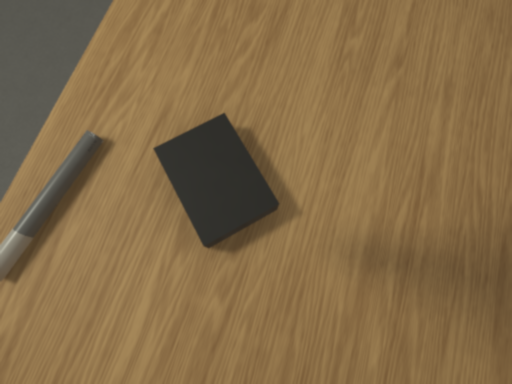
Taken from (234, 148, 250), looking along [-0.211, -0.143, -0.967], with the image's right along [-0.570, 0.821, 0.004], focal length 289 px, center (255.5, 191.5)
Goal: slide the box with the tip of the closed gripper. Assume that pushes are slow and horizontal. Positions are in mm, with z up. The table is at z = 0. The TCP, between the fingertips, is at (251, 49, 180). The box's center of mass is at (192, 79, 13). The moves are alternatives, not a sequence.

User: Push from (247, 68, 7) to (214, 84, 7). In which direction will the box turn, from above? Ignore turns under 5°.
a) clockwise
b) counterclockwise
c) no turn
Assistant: b

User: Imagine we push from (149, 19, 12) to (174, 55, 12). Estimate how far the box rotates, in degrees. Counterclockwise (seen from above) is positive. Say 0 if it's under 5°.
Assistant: 0

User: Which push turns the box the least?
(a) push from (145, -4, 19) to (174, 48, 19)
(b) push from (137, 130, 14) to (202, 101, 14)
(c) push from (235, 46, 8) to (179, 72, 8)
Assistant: (a)
